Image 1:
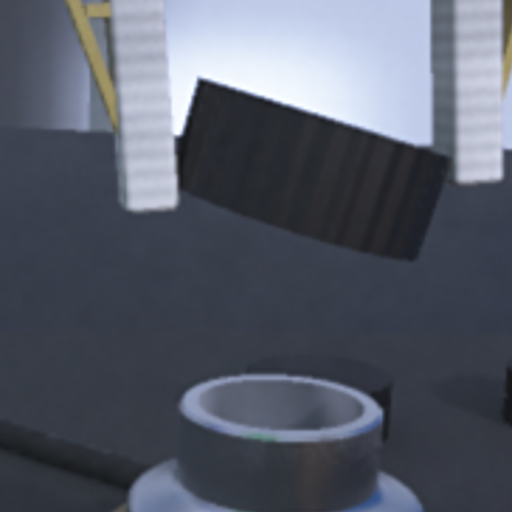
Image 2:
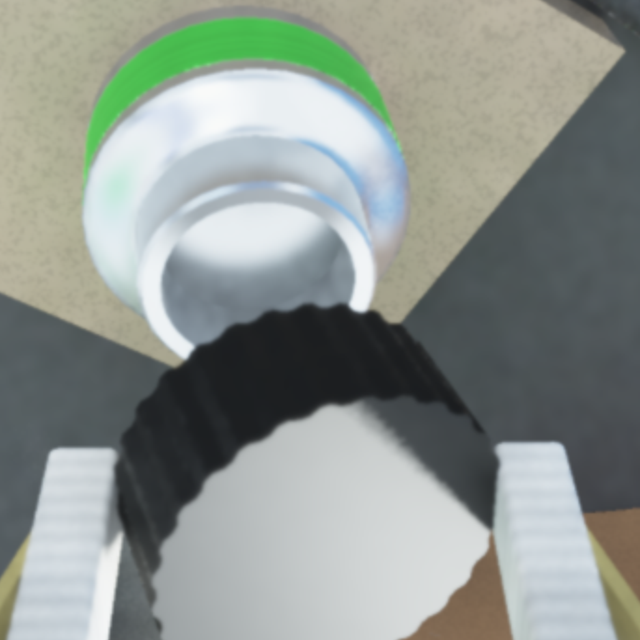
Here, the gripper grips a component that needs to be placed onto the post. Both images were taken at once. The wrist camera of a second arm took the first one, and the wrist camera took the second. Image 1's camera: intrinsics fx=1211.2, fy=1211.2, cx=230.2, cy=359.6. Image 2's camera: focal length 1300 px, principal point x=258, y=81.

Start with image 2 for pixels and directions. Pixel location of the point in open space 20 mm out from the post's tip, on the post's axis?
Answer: x=274, y=399
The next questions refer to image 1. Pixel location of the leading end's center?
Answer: x=292, y=218
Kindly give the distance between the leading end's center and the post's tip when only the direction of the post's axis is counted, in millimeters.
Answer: 26.6 mm
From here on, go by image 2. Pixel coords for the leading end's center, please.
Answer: x=281, y=445
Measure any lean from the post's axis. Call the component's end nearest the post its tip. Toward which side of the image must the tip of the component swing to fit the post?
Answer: Right
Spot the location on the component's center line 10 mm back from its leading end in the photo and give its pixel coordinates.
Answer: x=317, y=515
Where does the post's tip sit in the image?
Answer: x=258, y=285
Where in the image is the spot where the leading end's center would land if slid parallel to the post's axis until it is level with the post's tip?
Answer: x=258, y=287
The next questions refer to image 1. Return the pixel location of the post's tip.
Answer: x=281, y=403
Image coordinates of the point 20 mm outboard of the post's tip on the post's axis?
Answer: x=289, y=265
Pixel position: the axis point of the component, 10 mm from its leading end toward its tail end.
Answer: x=315, y=147
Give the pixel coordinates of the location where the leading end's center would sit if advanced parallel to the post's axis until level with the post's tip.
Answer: x=281, y=403
